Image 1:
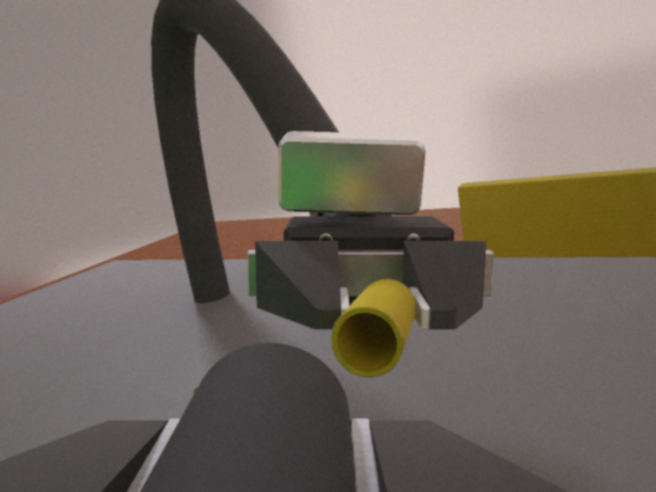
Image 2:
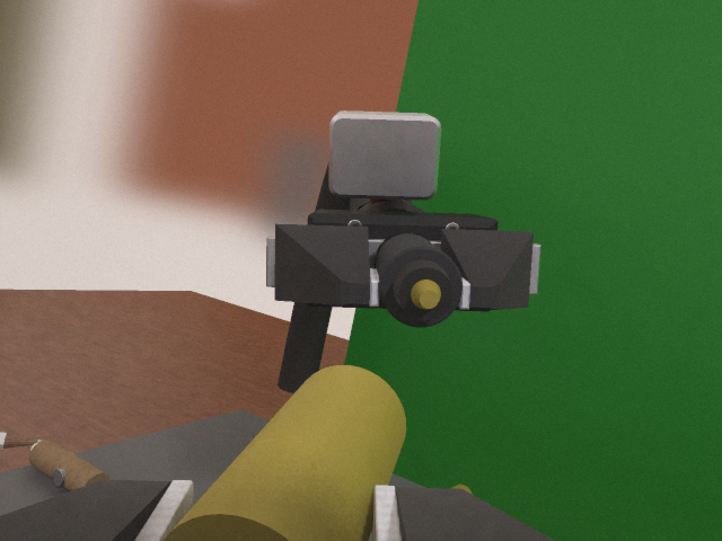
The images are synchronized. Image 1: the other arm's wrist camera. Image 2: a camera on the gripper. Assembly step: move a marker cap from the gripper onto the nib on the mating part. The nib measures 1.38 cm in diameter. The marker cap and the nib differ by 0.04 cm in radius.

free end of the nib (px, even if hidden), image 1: (281, 368)
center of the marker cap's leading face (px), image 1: (366, 342)
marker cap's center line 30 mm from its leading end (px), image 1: (384, 312)
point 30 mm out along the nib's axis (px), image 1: (293, 310)
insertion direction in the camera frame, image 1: [0.00, 0.18, -0.98]
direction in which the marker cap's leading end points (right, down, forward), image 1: [-0.25, 0.11, -0.96]
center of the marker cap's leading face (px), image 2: (349, 419)
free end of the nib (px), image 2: (429, 299)
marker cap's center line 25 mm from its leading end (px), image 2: (289, 520)
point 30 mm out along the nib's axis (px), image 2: (451, 334)
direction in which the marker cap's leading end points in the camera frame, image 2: [0.24, -0.19, 0.95]
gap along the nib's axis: 40 mm
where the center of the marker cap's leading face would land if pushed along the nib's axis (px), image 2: (352, 346)
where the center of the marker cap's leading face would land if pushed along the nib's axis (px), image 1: (384, 432)
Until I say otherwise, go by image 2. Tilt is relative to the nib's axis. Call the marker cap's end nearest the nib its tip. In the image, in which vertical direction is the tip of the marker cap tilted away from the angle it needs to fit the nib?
Up
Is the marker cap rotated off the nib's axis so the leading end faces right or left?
right
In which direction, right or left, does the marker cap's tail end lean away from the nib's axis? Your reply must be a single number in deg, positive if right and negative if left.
-14
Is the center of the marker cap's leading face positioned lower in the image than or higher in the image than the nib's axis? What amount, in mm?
lower, 11 mm
